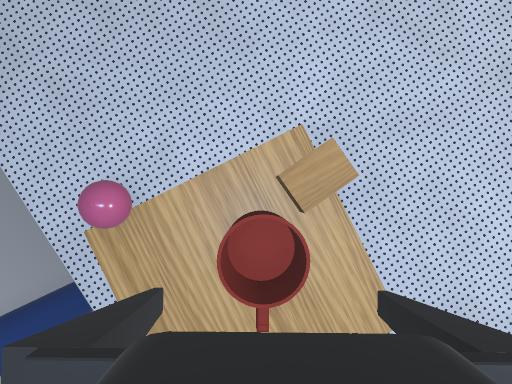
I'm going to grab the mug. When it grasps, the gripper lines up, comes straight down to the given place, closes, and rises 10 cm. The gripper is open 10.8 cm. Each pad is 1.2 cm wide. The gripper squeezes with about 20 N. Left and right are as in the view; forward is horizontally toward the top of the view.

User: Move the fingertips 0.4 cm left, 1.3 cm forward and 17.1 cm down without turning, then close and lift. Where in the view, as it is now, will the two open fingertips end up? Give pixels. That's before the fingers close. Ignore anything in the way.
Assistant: [206, 233] and [307, 234]

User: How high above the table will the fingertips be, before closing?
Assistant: 3.5 cm

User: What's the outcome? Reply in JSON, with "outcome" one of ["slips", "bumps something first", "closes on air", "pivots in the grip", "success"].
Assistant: {"outcome": "success"}

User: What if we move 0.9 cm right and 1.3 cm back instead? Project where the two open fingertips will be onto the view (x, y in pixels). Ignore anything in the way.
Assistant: [180, 326] and [394, 328]

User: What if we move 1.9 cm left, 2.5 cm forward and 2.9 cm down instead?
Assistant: [146, 240] and [325, 243]
